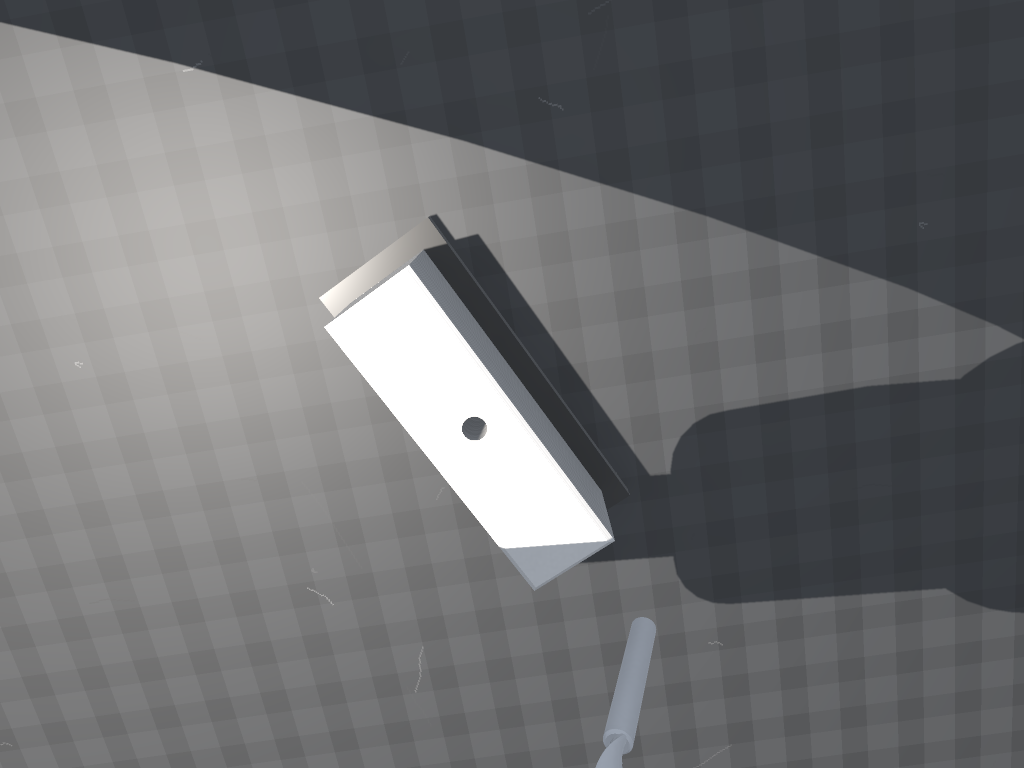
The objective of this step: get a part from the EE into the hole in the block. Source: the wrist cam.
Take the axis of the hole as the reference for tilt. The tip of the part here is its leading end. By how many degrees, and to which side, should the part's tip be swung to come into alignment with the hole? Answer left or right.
17 degrees, left
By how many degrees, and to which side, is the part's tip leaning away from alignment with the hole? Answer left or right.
17 degrees, right
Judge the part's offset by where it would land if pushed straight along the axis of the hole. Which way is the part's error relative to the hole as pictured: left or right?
Right
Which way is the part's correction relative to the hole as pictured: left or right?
Left
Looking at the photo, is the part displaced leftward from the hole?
No
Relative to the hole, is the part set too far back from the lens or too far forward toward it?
Too far back from the lens, 36.7 mm.
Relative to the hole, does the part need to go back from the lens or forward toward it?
Forward toward the lens, 36.7 mm.
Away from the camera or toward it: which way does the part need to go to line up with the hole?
toward
